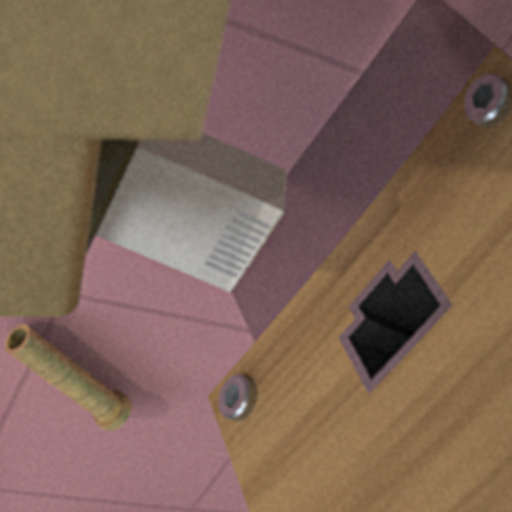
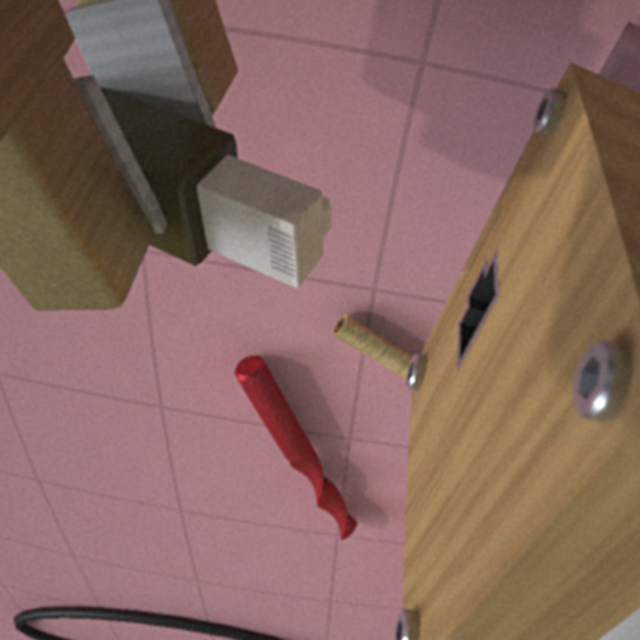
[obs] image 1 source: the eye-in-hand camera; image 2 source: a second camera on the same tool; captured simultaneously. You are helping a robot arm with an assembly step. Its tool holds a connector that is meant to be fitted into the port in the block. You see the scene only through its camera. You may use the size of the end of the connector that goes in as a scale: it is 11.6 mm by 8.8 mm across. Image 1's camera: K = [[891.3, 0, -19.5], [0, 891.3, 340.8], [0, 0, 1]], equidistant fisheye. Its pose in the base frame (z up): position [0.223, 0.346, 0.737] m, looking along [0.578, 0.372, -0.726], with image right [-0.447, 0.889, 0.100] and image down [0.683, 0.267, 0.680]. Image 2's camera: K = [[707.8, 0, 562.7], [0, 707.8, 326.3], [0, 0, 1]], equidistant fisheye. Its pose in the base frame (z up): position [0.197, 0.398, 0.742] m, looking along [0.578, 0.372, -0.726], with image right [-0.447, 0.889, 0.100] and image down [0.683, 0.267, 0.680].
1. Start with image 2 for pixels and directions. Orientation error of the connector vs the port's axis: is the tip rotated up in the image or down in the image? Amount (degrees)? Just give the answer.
5 degrees down
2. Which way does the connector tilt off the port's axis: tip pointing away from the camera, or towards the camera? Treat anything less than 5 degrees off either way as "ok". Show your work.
If it were straight, the connector would be seen about 90° from end-on
It's seen about 112° from end-on
Its rear end leans 112 - 90 = 22° away from the camera, so its tip points towards the camera
Answer: towards
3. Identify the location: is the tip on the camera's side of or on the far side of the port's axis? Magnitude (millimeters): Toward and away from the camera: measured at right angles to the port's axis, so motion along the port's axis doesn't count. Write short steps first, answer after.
Image 2: tip at x=310, y=241, port at x=477, y=310
Image 1: tip at x=260, y=232, port at x=393, y=322
Let g be the gap along the axis, d the offset away from image 2's camera, and s the offset downward in image 2
s ≈ -2.4 mm
In image 2 it looks 22.5 mm out along the axis: 0.97 g + 0.26 d = 22.5
In image 1 it looks 15.4 mm out along the axis: 0.69 g + 0.71 d - 0.16 s = 15.4
Solving: g = 23.7 mm, d = -1.9 mm
Answer: 1.9 mm to the camera's side
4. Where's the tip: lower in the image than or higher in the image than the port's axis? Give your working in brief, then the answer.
Tip at x=310, y=241, port at x=477, y=310
Gap along the axis ≈ 23.8 mm
Pushed straight in, it lands at x=485, y=294
Its miss has a component of 17.9 px up in the image
Scale that way ≈ 7.55 px/mm
Offset = 17.9 / 7.55 = 2.4 mm
Answer: higher
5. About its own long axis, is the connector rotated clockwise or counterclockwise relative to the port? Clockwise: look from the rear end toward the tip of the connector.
clockwise
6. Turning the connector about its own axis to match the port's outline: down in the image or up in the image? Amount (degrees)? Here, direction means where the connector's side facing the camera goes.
13 degrees up
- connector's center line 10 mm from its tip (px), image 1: x=167, y=192
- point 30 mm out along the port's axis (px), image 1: x=193, y=234
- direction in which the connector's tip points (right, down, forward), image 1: [0.93, 0.37, -0.01]
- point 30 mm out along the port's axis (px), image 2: x=259, y=245
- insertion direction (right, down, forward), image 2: [0.89, 0.27, 0.37]
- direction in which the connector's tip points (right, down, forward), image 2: [0.93, 0.37, -0.01]
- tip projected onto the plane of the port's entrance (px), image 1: x=410, y=303
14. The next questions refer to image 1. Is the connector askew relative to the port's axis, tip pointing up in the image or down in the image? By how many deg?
0 degrees
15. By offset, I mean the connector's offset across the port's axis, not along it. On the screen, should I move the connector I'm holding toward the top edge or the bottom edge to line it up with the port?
bottom
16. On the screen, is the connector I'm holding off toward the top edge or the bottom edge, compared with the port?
top
